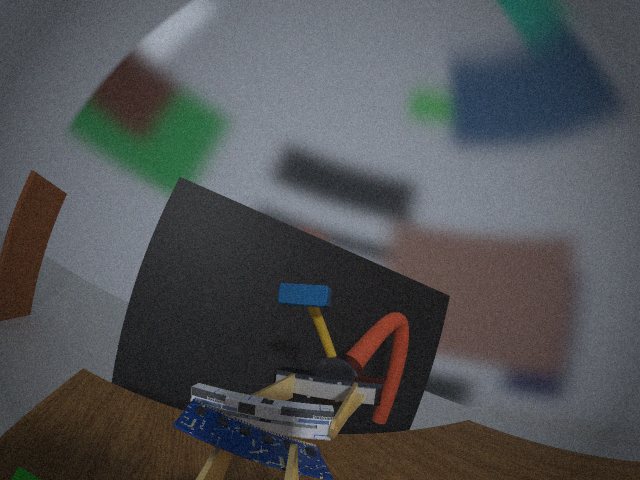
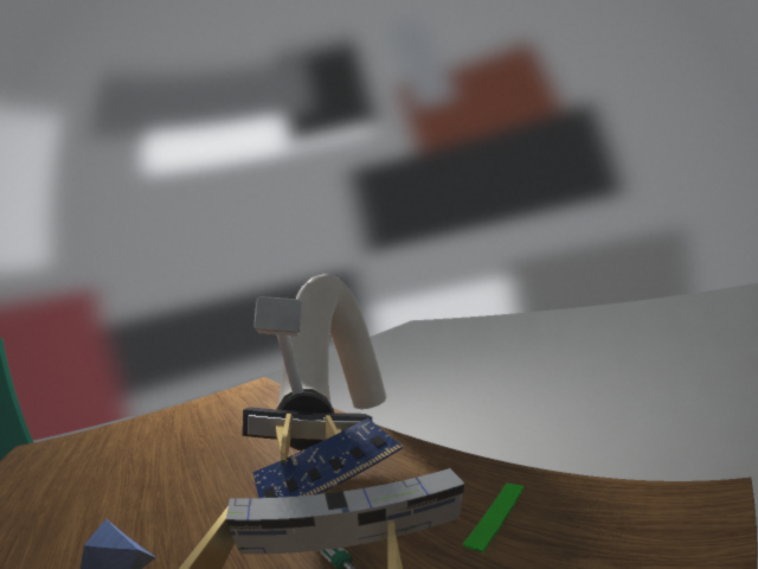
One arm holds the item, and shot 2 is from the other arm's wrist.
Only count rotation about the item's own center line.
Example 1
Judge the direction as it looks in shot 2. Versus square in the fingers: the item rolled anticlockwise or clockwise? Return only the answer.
anticlockwise
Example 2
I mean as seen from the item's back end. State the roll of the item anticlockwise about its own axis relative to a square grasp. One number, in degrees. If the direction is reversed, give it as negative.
-25
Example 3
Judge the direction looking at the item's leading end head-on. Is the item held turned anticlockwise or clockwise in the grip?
anticlockwise
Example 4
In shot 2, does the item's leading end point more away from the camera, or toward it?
toward
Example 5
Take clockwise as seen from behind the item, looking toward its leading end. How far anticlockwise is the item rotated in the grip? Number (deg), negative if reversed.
-25
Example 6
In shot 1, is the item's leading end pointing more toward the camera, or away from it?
away
